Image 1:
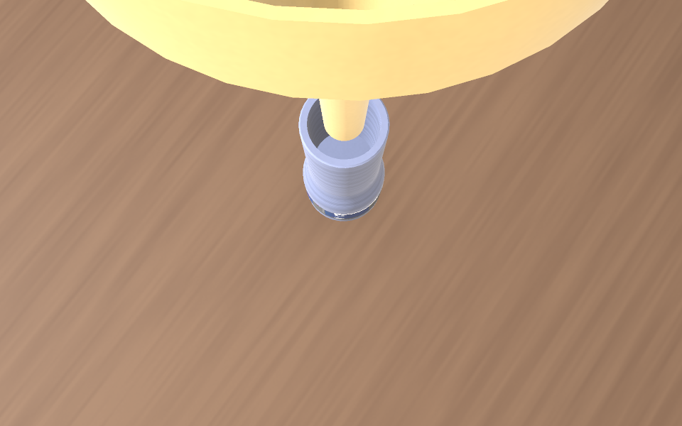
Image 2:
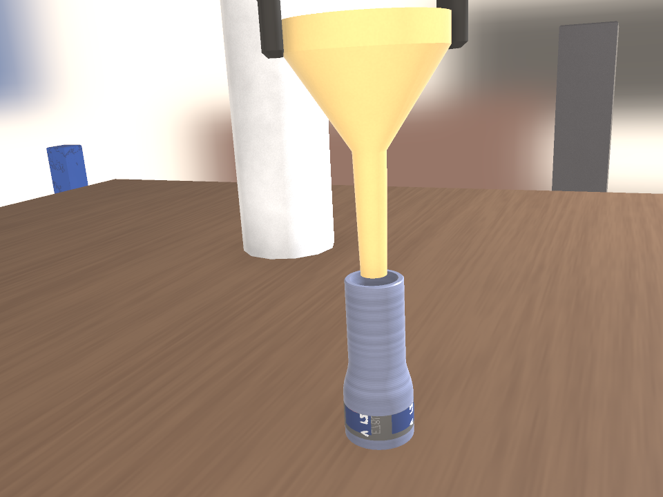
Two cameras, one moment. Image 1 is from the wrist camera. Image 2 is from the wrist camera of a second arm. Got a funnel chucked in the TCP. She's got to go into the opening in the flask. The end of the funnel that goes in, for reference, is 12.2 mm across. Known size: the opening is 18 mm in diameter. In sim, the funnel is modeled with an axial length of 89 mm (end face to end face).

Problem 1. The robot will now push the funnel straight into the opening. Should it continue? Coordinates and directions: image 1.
Yes. It's lined up and straight, so slide it straight in.

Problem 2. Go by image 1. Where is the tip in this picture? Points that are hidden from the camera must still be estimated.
[344, 121]

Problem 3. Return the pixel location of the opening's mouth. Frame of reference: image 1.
[344, 123]

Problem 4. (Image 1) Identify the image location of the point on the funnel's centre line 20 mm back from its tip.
[344, 85]

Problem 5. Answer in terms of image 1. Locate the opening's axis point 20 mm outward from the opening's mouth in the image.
[344, 88]

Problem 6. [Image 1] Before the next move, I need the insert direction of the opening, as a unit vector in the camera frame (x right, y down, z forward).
[0.00, 0.18, 0.98]

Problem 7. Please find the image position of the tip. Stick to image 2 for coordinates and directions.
[373, 274]

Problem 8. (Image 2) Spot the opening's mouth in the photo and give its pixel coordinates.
[373, 277]

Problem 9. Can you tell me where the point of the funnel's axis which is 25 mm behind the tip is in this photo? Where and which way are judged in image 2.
[371, 207]

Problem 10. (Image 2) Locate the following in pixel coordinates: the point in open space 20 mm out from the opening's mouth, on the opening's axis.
[372, 225]

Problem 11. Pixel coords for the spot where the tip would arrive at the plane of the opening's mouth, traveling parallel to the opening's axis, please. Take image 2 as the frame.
[373, 277]

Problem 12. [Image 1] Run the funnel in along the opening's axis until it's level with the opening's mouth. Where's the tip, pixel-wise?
[344, 123]

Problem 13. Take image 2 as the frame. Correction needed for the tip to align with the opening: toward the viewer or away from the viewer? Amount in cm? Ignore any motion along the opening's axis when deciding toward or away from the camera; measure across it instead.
0.00 cm
